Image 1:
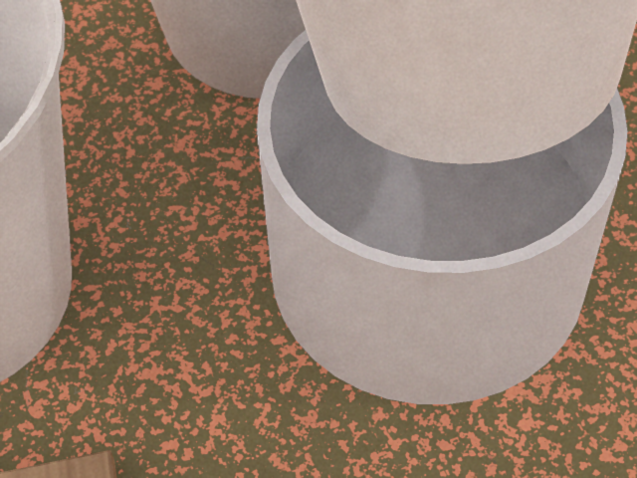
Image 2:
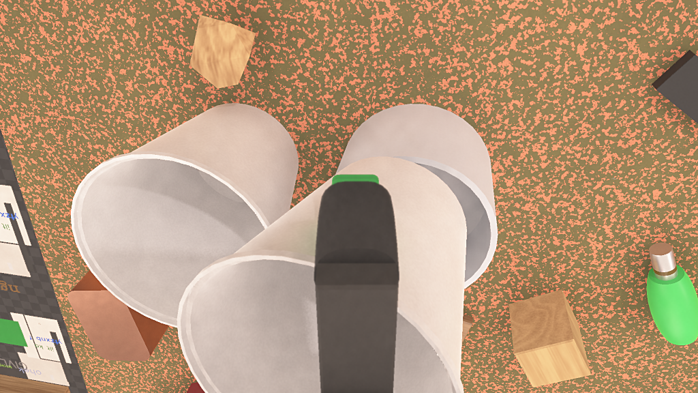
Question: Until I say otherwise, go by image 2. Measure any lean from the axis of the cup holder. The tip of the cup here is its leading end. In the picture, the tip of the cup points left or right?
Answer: right
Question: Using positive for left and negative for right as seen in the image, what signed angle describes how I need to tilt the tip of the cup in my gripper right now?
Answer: 10°
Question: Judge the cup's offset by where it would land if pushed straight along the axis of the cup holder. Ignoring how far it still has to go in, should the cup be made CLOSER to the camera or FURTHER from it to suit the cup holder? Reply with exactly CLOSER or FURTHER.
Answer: FURTHER
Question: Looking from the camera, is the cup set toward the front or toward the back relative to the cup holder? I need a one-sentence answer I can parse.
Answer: It is set toward the front.
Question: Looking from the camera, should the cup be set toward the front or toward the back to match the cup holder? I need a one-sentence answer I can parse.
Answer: It should be set toward the back.
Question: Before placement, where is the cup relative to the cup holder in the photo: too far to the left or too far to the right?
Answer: It's too far to the left.
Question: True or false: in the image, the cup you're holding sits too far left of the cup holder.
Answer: True
